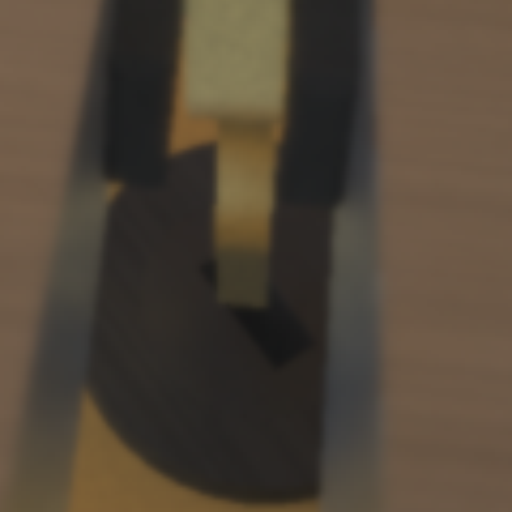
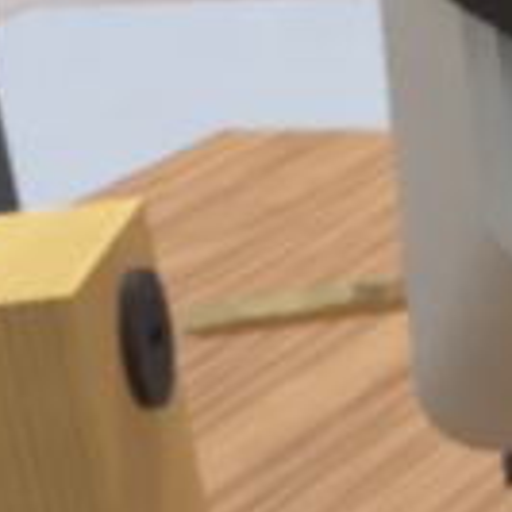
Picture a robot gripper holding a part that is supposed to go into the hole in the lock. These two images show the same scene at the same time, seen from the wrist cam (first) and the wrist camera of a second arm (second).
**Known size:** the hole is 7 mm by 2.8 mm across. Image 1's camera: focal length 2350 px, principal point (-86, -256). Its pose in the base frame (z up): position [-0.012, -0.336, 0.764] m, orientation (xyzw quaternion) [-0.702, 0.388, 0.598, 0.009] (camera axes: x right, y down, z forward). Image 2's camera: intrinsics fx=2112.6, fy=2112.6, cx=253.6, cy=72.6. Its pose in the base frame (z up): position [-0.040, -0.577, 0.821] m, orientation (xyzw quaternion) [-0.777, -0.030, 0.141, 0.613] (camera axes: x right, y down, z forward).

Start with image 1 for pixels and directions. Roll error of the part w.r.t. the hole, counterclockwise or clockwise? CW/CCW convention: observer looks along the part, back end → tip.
Clockwise

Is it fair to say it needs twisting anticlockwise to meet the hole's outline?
Yes

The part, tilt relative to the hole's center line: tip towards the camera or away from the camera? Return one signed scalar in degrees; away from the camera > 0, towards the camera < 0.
-5

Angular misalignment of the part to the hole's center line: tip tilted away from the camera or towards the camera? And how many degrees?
5° towards

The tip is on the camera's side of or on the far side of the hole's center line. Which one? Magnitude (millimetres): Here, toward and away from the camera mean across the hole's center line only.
0.9 mm to the camera's side

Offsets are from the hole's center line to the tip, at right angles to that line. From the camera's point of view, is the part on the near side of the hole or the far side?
The near side.

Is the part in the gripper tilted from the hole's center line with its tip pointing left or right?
Right
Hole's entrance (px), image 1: (257, 305)
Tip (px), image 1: (242, 287)
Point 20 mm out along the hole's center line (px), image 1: (288, 137)
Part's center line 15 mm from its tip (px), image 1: (247, 134)
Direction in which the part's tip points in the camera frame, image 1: [0.09, 0.67, 0.74]
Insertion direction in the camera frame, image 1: [0.04, 0.59, 0.80]
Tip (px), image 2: (180, 325)
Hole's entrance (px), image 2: (155, 336)
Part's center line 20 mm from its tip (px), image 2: (320, 305)
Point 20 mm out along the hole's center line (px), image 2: (292, 320)
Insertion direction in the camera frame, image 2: [-0.97, 0.14, 0.20]
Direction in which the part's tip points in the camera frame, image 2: [-0.98, 0.15, 0.10]
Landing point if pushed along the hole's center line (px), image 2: (154, 328)
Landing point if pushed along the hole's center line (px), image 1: (237, 317)

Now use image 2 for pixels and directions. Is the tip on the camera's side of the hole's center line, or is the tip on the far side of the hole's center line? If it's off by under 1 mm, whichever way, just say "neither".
neither
